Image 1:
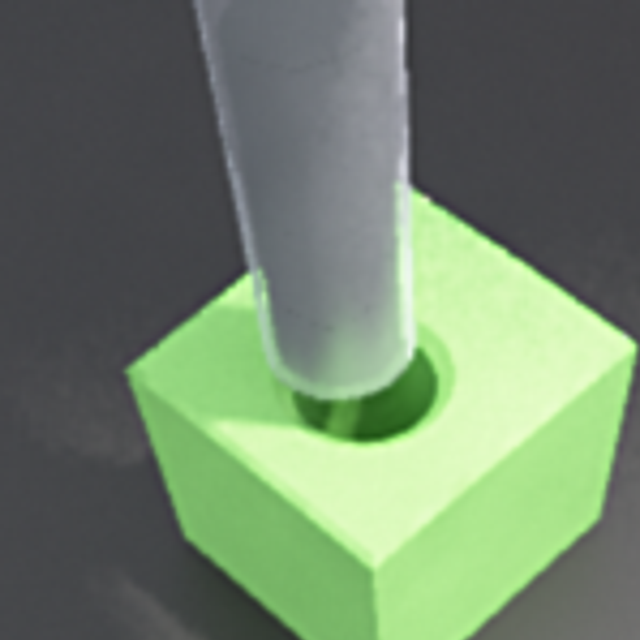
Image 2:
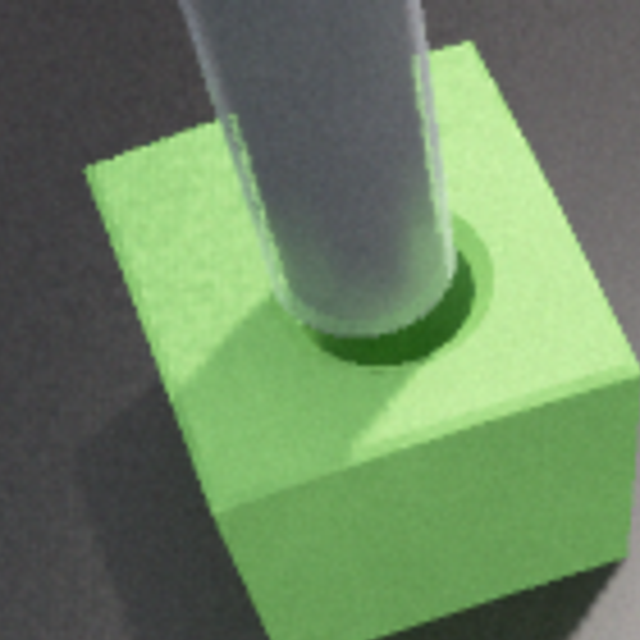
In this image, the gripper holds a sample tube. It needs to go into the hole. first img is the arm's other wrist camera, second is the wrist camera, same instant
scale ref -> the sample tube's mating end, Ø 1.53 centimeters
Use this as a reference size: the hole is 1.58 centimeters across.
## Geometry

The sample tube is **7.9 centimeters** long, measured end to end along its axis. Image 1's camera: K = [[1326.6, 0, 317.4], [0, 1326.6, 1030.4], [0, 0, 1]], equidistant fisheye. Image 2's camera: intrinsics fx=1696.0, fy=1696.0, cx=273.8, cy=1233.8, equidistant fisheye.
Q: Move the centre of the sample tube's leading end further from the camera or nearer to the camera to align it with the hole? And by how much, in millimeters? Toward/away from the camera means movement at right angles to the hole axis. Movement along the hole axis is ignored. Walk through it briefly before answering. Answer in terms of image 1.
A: Image 1: lower end at (339, 346), hole at (363, 375)
Image 2: lower end at (363, 267), hole at (381, 280)
Let g be the gap along the axis, d the offset away from image 1's camera, and s the offset to the right in image 1
s ≈ -2.2 mm
In image 1 it looks 3.2 mm out along the axis: 0.6 g + 0.8 d + 0.01 s = 3.2
In image 2 it looks -1.3 mm across the axis (right is positive): -0.86 d + 0.51 s = -1.3
Solving: g = 5.1 mm, d = 0.2 mm
Answer: 0.2 mm nearer
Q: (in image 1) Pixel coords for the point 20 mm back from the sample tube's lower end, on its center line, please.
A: (325, 218)
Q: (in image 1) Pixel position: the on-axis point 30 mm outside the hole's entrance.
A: (346, 182)
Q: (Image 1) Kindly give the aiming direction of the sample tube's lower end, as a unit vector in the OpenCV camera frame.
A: [0.08, 0.14, 0.99]
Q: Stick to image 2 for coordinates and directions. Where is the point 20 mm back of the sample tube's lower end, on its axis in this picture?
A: (330, 124)
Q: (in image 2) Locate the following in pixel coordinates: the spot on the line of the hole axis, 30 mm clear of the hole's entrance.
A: (335, 63)
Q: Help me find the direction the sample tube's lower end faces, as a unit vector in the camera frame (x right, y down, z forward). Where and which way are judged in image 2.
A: [0.16, 0.02, 0.99]
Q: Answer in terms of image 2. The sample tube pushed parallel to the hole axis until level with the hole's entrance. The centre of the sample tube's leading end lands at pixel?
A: (370, 300)
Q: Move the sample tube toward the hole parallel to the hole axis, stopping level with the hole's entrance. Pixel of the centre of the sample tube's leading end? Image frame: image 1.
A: (342, 375)
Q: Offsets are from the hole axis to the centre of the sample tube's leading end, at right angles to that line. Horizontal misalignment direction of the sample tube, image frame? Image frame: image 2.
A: left
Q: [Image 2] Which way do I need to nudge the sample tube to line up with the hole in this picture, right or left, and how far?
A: Right, 1.3 mm
